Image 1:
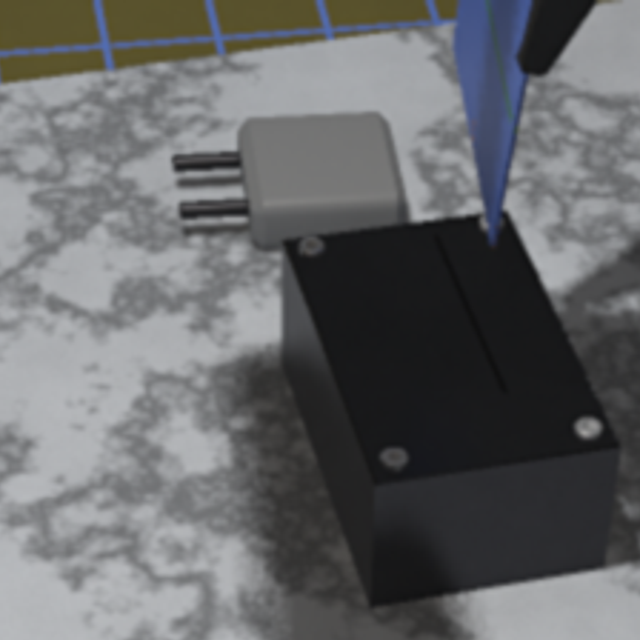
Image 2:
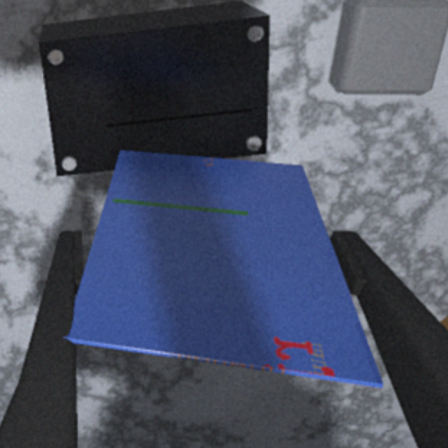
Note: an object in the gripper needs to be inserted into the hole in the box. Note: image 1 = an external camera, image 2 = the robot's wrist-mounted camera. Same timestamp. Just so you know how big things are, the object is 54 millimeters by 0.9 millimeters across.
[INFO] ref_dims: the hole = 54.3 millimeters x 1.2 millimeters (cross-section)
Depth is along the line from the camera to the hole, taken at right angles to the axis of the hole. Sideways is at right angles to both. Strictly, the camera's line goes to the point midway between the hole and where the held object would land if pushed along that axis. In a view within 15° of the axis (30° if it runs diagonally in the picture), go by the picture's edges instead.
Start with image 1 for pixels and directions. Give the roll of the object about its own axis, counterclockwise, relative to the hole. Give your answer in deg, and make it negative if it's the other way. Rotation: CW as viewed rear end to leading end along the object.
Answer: -7
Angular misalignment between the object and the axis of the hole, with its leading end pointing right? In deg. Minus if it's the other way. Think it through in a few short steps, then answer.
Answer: Leading end at (473, 143)
30 mm back along its center line: (492, 33)
If it were straight, that would be at (482, 12)
The difference has a component of 11.3 px right
At about 5.19 px/mm, that's 11.3 / 5.19 = 2.2 mm
Its rear end leans asin(2.2 / 30) = 4° that way, so its leading end points left
Final answer: -4
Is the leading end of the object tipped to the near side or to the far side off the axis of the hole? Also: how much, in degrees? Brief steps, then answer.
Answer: If it were straight, the object would be seen about 55° from end-on
It's seen about 44° from end-on
Its rear end leans 55 - 44 = 11° to the near side, so its leading end points to the far side
Final answer: 11 degrees to the far side
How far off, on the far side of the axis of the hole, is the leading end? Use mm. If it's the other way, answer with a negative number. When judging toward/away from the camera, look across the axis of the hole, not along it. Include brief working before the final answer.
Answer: Image 1: leading end at (473, 143), hole at (469, 311)
Image 2: leading end at (208, 158), hole at (178, 117)
Let g be the gap along the axis, d the offset away from image 1's camera, and s the offset to the right in image 1
s ≈ -1.8 mm
In image 1 it looks 33.3 mm out along the axis: 0.78 g + 0.63 d = 33.3
In image 2 it looks 2.0 mm across the axis (right is positive): 0.73 d - 0.68 s = 2.0
Solving: g = 41.8 mm, d = 1.1 mm
Final answer: 1.1
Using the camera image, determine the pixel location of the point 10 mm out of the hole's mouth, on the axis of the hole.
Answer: (472, 274)
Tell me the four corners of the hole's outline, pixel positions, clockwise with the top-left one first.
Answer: (434, 238), (439, 237), (506, 389), (501, 390)
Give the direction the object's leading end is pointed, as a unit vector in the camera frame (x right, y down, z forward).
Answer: [-0.10, 0.46, 0.88]
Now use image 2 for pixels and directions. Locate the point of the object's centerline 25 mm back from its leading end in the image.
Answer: (210, 197)
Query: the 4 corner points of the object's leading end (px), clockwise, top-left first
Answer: (124, 150), (297, 164), (296, 167), (124, 153)
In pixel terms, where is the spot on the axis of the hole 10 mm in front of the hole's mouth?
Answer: (183, 127)
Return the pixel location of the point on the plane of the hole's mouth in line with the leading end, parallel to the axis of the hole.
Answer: (182, 114)
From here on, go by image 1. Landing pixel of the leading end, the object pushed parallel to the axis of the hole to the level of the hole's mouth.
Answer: (461, 307)
